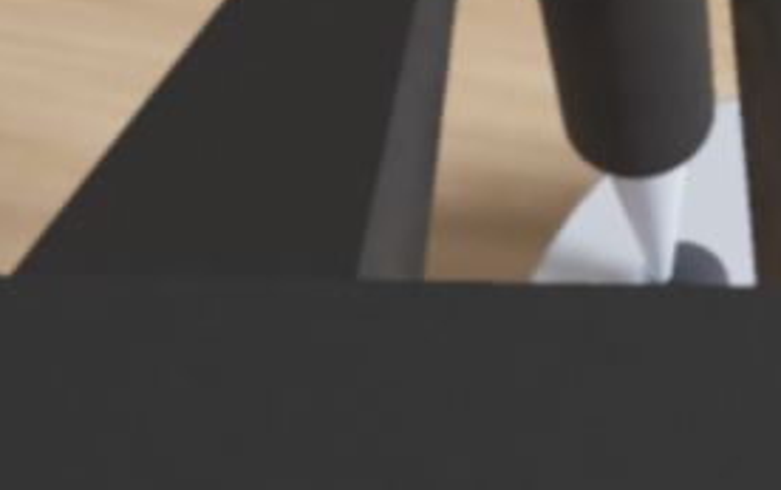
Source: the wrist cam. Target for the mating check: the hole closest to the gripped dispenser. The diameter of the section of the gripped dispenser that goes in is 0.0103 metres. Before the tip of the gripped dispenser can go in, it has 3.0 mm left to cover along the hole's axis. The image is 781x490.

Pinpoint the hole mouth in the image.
(683, 289)
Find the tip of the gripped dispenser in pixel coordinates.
(660, 272)
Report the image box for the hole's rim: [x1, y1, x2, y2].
[635, 240, 731, 339]
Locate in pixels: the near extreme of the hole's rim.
(676, 338)
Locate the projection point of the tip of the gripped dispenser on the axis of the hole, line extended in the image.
(684, 281)
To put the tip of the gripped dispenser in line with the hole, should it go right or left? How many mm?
right, 2.7 mm
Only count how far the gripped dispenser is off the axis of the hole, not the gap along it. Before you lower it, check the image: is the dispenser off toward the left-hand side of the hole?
Yes
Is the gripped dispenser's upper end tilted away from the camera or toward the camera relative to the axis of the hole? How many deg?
away, 8°
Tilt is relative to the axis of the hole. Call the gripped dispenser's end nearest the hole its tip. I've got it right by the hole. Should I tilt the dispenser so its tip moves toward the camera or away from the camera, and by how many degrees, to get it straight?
Tip away from the camera, 8°
